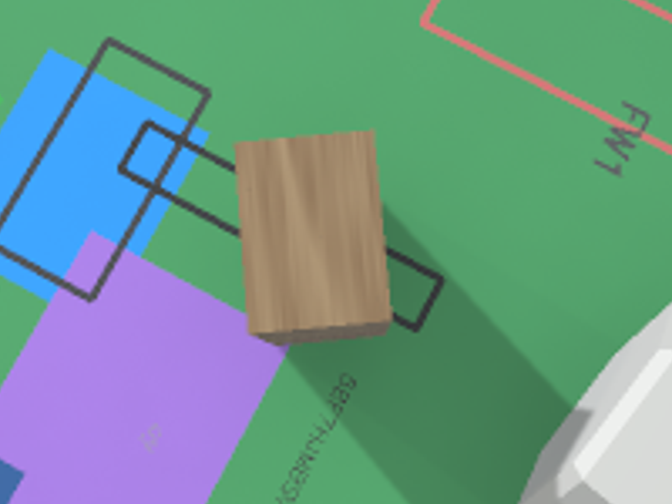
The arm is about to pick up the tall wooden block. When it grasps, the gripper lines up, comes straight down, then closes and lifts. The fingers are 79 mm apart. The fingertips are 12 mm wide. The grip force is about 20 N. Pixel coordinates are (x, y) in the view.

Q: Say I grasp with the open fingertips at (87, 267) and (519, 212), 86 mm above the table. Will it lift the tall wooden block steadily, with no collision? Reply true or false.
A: false
